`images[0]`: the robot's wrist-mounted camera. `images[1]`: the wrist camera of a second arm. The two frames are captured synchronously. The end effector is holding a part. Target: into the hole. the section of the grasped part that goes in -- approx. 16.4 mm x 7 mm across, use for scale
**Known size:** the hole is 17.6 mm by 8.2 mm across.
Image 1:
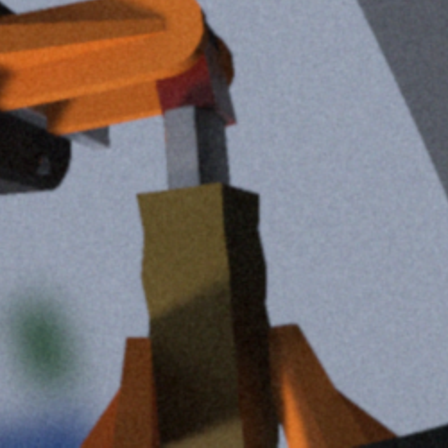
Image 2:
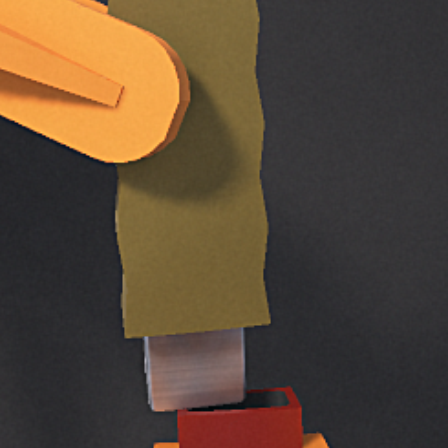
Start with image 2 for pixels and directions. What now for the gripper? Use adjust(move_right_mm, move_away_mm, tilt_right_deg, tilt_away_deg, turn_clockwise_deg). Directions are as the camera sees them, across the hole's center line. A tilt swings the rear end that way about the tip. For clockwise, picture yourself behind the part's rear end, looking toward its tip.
adjust(7.1, -0.1, 0, 8, 7)
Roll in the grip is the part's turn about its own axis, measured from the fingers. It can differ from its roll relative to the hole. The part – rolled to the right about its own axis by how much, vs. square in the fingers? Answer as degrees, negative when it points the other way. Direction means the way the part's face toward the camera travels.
+26
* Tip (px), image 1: (195, 116)
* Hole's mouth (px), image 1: (202, 120)
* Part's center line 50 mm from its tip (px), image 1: (215, 364)
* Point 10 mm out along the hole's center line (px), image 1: (212, 165)
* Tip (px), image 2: (196, 398)
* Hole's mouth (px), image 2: (237, 401)
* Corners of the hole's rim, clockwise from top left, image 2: (186, 395), (283, 390), (291, 405), (186, 412)
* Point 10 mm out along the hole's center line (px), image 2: (235, 347)
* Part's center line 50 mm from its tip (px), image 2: (180, 108)
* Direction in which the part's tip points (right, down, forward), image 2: [0.04, 1.00, 0.02]
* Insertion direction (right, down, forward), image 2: [0.04, 0.99, -0.11]
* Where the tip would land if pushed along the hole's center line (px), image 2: (196, 402)
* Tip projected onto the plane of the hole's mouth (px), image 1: (194, 112)
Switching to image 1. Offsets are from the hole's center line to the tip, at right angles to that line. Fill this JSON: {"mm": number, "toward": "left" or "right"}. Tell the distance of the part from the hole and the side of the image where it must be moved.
{"mm": 1.2, "toward": "right"}
